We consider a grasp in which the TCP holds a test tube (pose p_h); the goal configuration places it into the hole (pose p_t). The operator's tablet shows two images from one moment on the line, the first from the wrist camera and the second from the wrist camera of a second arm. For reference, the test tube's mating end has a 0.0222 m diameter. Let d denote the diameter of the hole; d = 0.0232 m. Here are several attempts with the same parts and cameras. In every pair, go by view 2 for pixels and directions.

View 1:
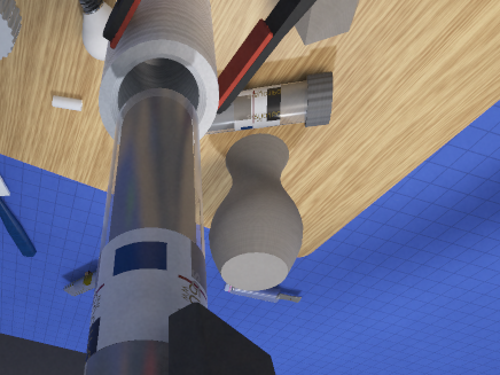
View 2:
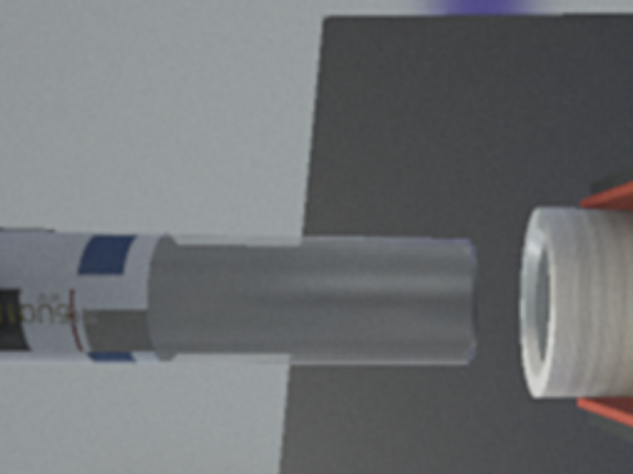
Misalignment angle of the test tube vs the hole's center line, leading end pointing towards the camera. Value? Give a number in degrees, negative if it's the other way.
0
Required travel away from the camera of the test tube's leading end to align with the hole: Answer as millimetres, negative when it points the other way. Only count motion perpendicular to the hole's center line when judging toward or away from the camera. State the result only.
0
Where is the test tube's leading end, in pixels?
[472, 302]

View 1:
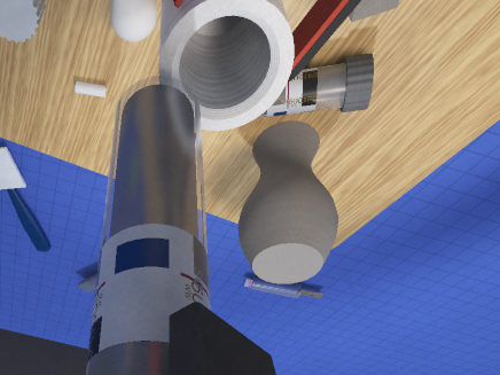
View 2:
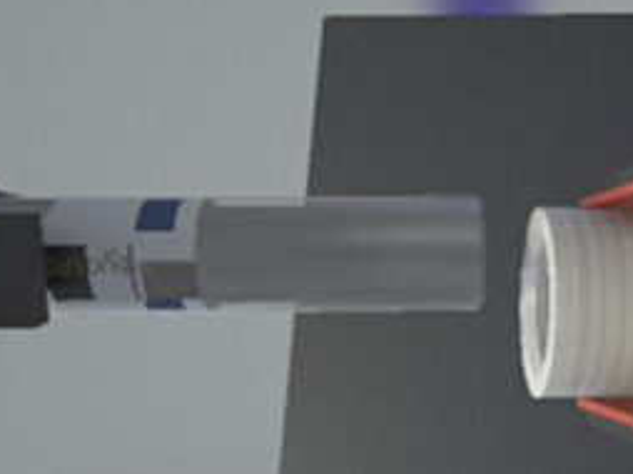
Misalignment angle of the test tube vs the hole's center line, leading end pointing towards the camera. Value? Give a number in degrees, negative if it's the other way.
2
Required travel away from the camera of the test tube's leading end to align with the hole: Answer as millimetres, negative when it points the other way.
-16
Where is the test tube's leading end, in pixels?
[481, 252]
